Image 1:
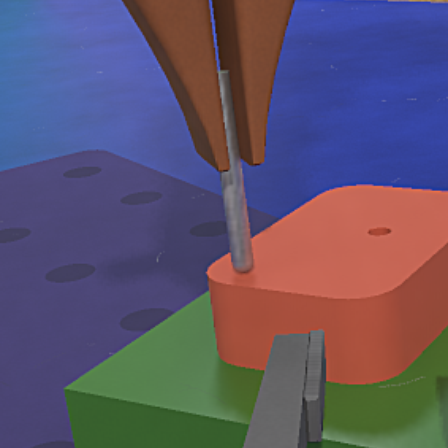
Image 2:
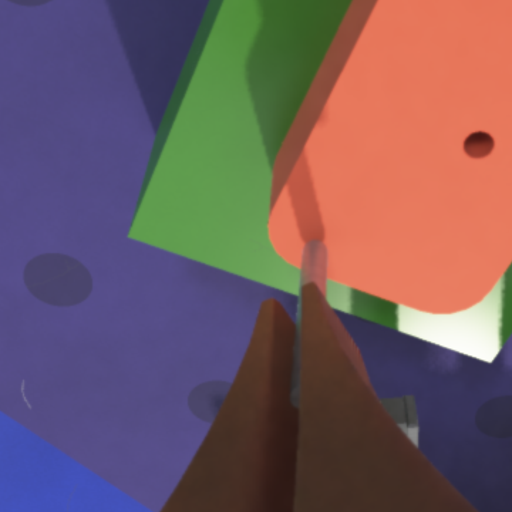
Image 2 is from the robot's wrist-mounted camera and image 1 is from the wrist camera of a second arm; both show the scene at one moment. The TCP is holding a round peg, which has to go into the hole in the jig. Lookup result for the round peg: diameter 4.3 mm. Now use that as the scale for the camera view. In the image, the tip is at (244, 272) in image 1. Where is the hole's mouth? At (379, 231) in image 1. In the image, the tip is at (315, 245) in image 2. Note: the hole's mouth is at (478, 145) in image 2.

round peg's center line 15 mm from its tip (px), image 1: (234, 196)
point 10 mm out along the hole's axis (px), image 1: (376, 185)
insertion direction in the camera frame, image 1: [0.07, 0.93, 0.35]
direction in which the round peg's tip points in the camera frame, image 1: [0.09, 0.96, 0.28]
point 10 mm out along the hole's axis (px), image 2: (487, 179)
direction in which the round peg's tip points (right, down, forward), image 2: [0.01, -0.53, 0.85]
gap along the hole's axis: 0.2 mm
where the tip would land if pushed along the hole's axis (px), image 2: (315, 245)
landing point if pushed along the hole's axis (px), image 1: (244, 273)
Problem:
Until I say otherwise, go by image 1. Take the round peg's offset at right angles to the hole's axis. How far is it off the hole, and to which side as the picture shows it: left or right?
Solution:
27.6 mm to the left
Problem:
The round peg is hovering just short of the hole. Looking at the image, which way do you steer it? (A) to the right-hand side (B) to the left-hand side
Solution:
A
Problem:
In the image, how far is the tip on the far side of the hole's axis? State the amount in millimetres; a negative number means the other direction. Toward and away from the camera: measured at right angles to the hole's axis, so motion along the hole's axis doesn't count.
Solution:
-15.8
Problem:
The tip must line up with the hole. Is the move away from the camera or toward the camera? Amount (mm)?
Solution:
away, 15.8 mm
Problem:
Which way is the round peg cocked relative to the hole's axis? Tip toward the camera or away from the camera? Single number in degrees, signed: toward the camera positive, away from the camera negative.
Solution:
5
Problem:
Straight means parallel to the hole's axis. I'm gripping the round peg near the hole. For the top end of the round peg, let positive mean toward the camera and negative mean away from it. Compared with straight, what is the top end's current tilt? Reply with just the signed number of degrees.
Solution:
-5
